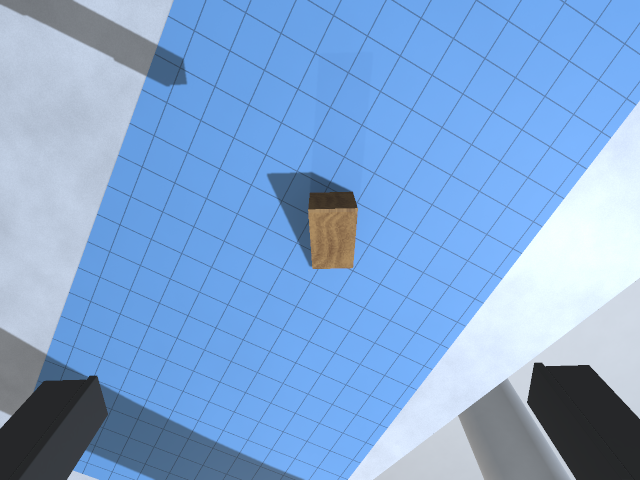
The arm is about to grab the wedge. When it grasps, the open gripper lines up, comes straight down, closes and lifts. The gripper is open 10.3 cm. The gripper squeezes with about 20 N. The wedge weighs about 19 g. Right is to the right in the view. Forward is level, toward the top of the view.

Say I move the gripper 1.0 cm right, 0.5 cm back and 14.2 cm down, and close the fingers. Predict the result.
The fingers miss it, and close on air.

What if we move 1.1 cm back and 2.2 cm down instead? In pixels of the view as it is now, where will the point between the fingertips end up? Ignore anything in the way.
(316, 367)

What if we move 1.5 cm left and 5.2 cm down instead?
(276, 288)

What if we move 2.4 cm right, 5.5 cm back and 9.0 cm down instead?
(366, 351)

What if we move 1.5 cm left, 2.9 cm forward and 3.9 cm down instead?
(266, 222)

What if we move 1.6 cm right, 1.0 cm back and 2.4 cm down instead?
(367, 358)

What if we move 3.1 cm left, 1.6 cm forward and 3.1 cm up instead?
(118, 439)

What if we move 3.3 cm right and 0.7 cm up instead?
(461, 409)
